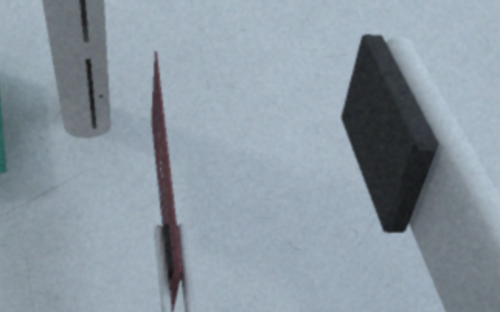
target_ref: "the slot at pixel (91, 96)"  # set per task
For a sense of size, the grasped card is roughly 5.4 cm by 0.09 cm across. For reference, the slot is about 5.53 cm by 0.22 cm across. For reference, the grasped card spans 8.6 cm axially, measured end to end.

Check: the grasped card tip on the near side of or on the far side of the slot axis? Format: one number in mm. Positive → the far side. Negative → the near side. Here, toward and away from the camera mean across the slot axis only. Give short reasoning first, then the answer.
Tip at (153, 88), slot at (91, 96)
Gap along the axis ≈ 2.0 mm
Pushed straight in, it lands at (153, 84)
Its miss has a component of 7.2 px to the near side
Scale that way ≈ 1.29 px/mm
Offset = 7.2 / 1.29 = 5.6 mm
=> -5.6
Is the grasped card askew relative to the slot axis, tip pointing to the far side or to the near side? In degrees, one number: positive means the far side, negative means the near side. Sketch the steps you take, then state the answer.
If it were straight, the grasped card would be seen about 57° from end-on
It's seen about 59° from end-on
Its rear end leans 59 - 57 = 2° to the far side, so its tip points to the near side
=> -2
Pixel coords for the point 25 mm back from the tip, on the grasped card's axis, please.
(159, 141)
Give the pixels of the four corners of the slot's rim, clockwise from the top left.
(85, 59), (90, 58), (97, 128), (92, 128)
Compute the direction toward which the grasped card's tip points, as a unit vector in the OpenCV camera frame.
[-0.08, -0.88, 0.48]
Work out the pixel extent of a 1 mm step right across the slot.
2.4
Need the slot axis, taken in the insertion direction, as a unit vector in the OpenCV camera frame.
[-0.08, -0.86, 0.50]
